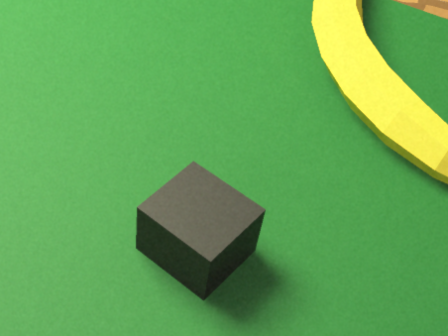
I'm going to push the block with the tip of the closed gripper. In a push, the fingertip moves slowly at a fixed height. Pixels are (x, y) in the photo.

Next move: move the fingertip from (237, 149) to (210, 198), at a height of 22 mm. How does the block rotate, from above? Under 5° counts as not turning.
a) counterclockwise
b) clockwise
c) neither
c
